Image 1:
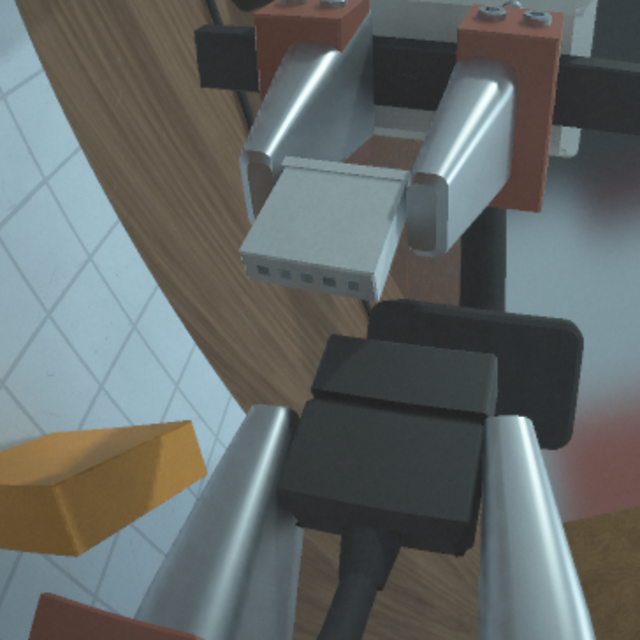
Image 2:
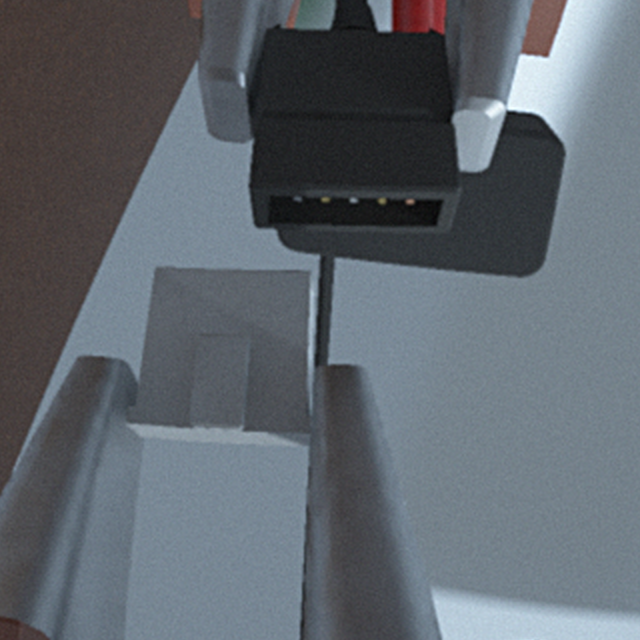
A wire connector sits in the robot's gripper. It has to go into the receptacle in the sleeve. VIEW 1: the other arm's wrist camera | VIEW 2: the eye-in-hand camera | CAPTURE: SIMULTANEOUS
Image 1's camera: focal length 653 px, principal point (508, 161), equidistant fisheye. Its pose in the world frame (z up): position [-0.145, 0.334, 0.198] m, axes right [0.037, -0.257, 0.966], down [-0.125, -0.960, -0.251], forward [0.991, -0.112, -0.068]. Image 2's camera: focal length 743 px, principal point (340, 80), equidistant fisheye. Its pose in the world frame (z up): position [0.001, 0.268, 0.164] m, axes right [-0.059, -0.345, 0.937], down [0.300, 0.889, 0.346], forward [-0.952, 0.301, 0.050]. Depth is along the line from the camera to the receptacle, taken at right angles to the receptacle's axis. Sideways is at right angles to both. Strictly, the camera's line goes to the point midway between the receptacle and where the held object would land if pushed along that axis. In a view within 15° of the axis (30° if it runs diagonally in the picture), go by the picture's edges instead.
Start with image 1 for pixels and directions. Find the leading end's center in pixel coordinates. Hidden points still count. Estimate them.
(306, 278)
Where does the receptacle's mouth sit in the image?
(414, 363)
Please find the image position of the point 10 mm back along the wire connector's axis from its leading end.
(331, 223)
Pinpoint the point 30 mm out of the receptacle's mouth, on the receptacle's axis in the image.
(455, 207)
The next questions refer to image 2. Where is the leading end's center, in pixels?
(235, 278)
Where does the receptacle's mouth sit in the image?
(353, 212)
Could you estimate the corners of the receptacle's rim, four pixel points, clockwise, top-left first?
(265, 195), (444, 199), (436, 227), (267, 223)
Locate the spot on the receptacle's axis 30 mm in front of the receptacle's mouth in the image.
(352, 501)
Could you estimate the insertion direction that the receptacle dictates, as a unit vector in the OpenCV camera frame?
[0.01, -0.76, 0.65]
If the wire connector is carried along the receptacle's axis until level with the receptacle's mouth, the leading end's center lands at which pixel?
(237, 257)
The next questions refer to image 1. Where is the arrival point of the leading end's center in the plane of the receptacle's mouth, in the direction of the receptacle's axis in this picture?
(299, 295)
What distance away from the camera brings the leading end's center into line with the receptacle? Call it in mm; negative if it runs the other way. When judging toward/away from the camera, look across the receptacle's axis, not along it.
+6
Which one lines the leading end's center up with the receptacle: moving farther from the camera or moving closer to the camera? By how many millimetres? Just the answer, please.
6 mm farther
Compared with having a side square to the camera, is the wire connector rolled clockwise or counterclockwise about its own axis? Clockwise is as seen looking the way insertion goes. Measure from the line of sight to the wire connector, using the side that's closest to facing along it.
clockwise
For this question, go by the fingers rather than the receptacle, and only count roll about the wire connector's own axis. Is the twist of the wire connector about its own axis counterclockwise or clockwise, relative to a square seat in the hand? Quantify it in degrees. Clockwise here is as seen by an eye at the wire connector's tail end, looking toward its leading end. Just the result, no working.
0°
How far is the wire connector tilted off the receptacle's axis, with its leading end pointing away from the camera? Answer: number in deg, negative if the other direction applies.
0
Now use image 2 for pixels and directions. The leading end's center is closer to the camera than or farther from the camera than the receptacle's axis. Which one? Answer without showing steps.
farther
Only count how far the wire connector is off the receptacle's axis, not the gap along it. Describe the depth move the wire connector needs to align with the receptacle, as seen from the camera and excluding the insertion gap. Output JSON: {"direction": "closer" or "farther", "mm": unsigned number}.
{"direction": "closer", "mm": 12}
